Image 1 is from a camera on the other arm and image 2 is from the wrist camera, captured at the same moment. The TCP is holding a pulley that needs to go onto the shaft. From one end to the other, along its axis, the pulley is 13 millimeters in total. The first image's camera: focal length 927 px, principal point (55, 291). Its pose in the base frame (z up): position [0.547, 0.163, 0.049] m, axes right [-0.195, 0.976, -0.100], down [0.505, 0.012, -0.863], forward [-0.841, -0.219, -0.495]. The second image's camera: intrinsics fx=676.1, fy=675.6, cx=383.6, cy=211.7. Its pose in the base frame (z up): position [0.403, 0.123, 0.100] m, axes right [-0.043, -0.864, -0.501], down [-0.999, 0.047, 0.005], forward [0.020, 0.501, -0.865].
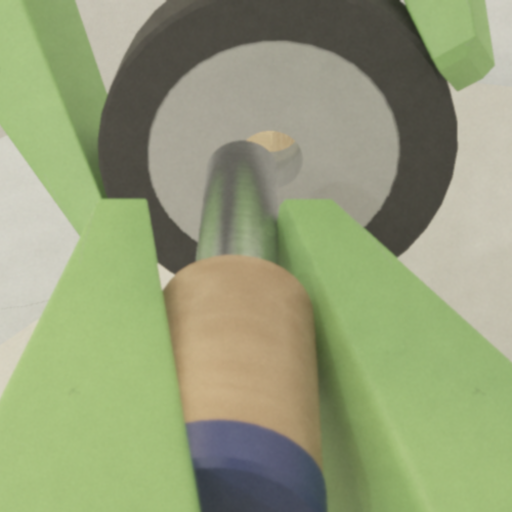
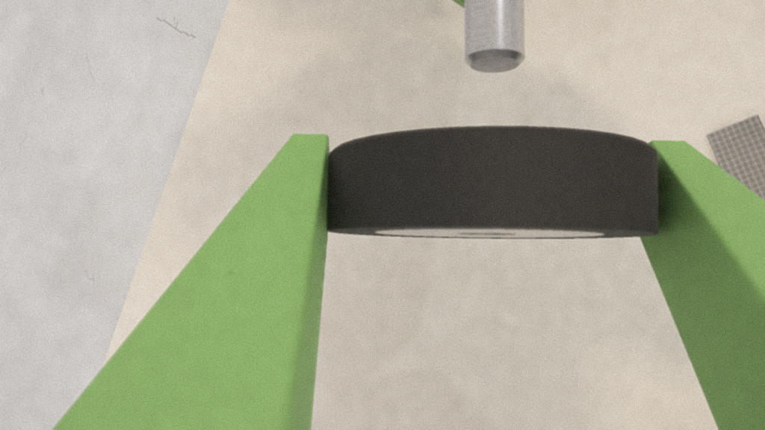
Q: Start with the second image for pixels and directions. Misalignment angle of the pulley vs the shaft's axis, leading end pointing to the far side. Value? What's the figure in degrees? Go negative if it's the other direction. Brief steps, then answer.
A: Leading end at (487, 155)
10 mm back along its center line: (486, 215)
If it were straight, that would be at (487, 215)
The difference has a component of 0.3 px to the far side
At about 0.68 px/mm, that's 0.3 / 0.68 = 0.4 mm
Its tail end leans asin(0.4 / 10) = 2° that way, so its leading end points to the near side
Answer: -2
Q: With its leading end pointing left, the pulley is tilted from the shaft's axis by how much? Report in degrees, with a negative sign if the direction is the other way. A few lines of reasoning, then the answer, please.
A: Leading end at (487, 155)
10 mm back along its center line: (486, 215)
If it were straight, that would be at (487, 215)
The difference has a component of 0.6 px left
At about 6.13 px/mm, that's 0.6 / 6.13 = 0.1 mm
Its tail end leans asin(0.1 / 10) = 1° that way, so its leading end points right
Answer: -1
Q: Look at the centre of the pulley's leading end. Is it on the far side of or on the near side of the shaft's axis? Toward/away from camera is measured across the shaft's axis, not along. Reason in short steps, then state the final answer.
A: The second image: leading end at (487, 155), shaft at (494, 65)
The first image: leading end at (269, 160), shaft at (241, 168)
Let g be the gap along the axis, d the offset away from the second image's camera, and s the offset to the right in the second image
s ≈ -1.3 mm
In the second image it looks 14.7 mm out along the axis: 0.95 g + 0.32 d = 14.7
In the first image it looks 1.2 mm out along the axis: 0.49 g - 0.8 d - 0.35 s = 1.2
Solving: g = 13.1 mm, d = 7.1 mm
Answer: Far side
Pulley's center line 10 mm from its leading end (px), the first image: (271, 132)
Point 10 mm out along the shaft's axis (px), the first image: (243, 134)
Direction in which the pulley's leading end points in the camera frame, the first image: [-0.21, 0.56, -0.80]
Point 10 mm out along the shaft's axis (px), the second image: (494, 126)
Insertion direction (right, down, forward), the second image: [0.01, -0.99, 0.12]
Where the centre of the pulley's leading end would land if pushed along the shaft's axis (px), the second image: (486, 79)
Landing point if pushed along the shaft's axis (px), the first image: (269, 206)
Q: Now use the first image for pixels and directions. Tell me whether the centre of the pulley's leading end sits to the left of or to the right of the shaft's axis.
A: Right
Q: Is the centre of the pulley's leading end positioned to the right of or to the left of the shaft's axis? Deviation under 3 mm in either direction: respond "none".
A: Right
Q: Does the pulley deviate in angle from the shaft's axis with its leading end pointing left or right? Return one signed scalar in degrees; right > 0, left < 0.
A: -2
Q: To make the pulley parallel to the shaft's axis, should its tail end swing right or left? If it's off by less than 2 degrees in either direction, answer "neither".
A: neither
